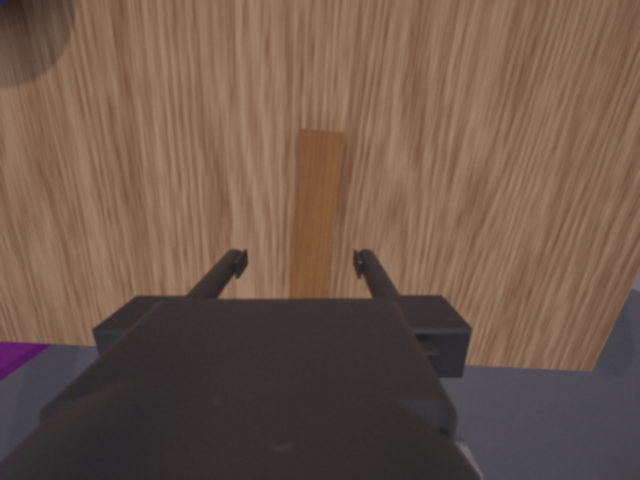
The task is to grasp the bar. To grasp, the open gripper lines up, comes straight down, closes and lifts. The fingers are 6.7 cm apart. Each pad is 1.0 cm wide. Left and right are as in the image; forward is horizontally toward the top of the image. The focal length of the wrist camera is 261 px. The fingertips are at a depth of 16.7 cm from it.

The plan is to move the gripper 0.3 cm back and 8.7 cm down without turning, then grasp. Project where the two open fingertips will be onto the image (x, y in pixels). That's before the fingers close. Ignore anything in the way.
[270, 227] and [340, 227]

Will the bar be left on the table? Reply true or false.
false
